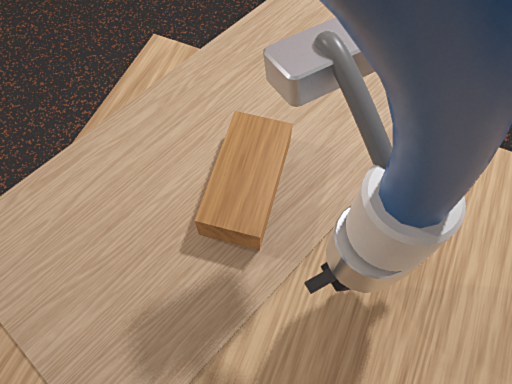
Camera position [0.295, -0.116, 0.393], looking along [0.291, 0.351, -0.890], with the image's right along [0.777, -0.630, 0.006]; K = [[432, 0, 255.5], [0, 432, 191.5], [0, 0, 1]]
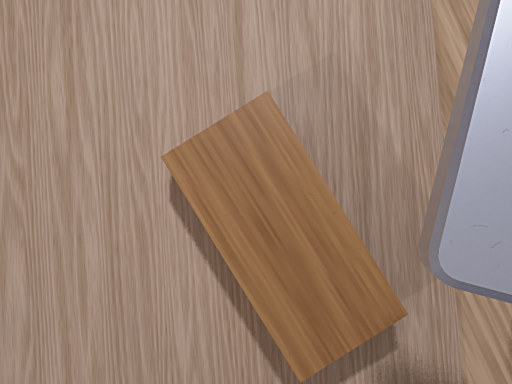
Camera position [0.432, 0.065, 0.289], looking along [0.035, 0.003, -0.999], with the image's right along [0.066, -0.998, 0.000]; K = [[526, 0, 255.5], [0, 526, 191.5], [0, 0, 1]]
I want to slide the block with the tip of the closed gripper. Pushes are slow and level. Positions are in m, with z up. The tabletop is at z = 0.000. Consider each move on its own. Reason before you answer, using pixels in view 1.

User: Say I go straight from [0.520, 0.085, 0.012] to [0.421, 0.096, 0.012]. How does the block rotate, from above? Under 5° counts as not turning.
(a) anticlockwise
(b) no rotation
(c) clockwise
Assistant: Center of mass: [246, 177]
Path: [297, 109] to [219, 150]
Looking along the push, its line passes 0.045 m right of the center of mass.
Pushing on the right turns it counterclockwise.
Answer: a

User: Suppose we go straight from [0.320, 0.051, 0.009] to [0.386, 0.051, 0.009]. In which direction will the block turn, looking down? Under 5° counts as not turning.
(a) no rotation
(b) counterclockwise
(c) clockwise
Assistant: Center of mass: [246, 177]
Path: [162, 240] to [219, 200]
The line of the push goes through the center of mass.
The fingertip meets that side 54° from head-on, so it slides along it, and the force ends up right of the center of mass.
That turns it counterclockwise.
Answer: b
